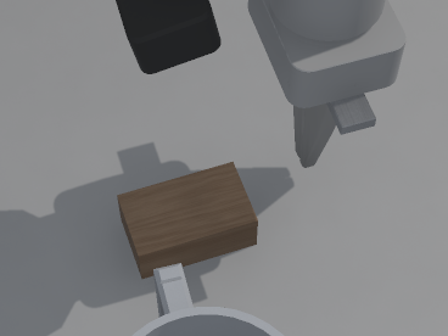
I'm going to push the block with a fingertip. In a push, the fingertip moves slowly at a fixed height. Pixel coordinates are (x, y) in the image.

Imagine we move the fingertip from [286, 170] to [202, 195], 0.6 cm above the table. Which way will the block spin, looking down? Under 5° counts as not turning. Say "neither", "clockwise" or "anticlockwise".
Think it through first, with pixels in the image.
In the image, it goes mostly left.
The center of mass is at [187, 220]. Projected to the push's height, it's at [187, 225].
The push's line passes above the center of mass.
Pushing left, above the center of mass, turns it counterclockwise.
Answer: anticlockwise
